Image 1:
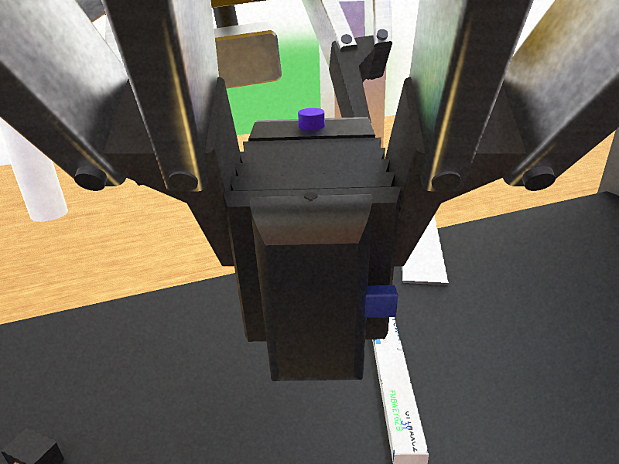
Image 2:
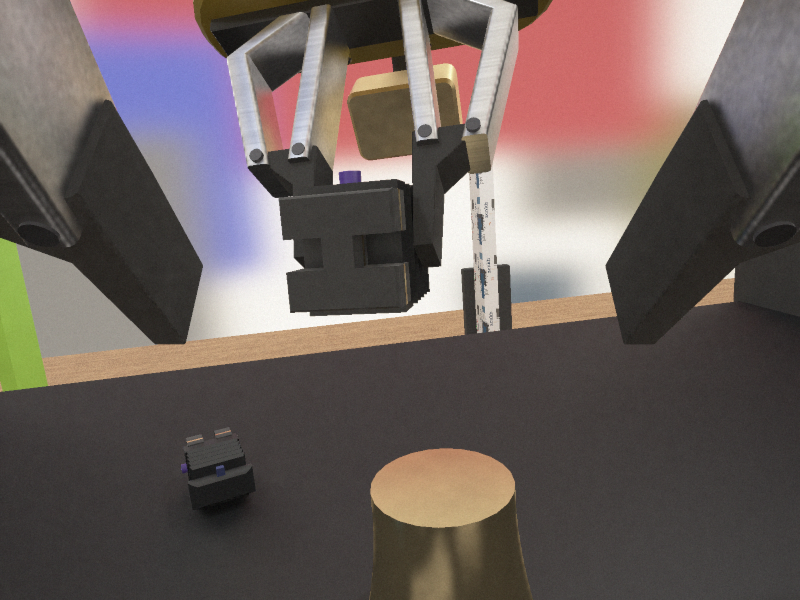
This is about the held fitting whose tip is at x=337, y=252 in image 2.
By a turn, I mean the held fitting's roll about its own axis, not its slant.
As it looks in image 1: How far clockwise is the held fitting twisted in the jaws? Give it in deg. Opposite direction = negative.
-2
